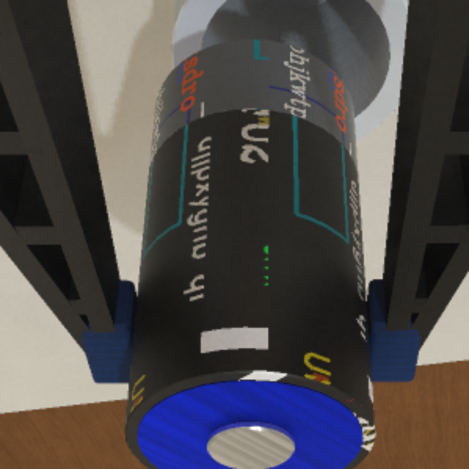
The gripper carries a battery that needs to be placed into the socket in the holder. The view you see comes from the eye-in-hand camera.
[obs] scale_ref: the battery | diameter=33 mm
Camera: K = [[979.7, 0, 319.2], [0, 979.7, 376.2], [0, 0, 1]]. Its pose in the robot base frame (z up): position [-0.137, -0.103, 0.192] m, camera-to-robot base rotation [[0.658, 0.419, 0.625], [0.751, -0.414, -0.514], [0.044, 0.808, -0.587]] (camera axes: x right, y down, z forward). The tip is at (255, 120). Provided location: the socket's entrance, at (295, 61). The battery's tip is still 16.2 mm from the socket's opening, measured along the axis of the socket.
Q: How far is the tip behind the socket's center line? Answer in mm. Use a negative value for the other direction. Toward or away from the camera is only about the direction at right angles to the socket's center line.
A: -0.5

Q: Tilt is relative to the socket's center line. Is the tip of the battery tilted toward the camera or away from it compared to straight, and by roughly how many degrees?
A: Toward the camera, 3°

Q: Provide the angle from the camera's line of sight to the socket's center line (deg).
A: 36

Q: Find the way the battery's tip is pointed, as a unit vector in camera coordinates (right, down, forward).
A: [-0.03, -0.84, 0.54]

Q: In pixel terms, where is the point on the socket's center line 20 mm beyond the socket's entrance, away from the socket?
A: (299, 136)

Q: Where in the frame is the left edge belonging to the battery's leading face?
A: (155, 121)

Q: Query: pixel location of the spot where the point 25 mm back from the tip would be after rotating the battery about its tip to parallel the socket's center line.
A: (256, 228)

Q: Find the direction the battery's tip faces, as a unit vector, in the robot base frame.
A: [-0.03, 0.05, -1.00]

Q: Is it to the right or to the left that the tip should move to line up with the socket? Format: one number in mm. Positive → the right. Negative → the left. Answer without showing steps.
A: 7.2

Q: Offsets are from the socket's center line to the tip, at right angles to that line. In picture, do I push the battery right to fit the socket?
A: Yes

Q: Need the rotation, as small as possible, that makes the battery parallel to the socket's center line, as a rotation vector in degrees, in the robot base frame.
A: [-3, -2, 0]

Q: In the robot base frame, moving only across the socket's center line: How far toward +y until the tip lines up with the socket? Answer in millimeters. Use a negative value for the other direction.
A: 5.0

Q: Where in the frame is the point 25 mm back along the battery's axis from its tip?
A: (253, 234)

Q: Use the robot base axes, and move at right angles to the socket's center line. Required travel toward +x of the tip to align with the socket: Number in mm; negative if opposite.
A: 5.2

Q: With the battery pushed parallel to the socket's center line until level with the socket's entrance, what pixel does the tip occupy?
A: (254, 60)

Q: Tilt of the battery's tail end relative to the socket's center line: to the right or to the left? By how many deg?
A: 1° left

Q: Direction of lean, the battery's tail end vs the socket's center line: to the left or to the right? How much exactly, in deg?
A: 1° left

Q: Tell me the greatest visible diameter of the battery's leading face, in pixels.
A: 199

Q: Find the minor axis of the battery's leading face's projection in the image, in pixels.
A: 151
